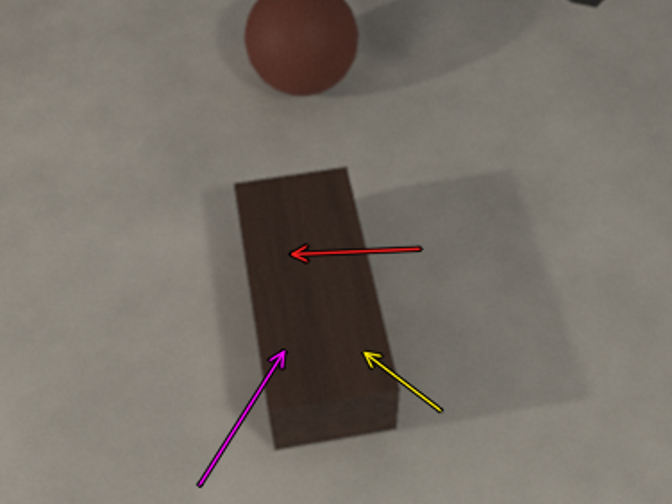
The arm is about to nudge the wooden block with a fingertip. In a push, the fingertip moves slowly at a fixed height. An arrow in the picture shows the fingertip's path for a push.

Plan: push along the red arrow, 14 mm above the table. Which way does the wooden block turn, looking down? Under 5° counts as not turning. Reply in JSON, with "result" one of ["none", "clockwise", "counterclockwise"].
{"result": "counterclockwise"}
